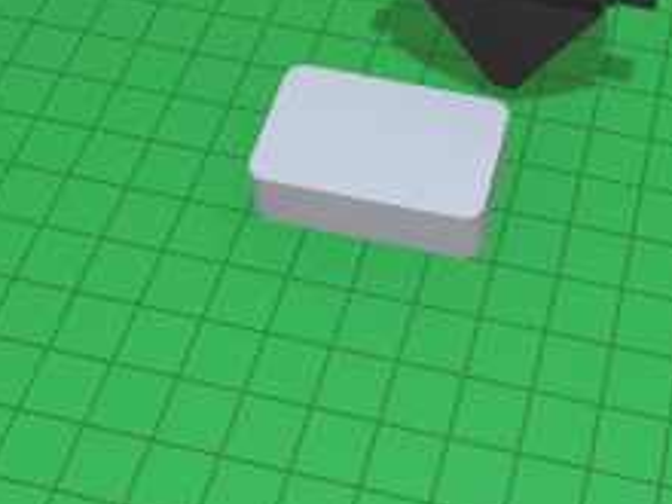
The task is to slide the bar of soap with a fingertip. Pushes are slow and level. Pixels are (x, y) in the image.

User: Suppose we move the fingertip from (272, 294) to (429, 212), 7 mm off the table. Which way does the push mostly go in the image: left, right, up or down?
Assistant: right

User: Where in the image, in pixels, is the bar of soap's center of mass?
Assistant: (382, 159)

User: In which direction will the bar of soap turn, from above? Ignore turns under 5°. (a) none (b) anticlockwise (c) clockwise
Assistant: b
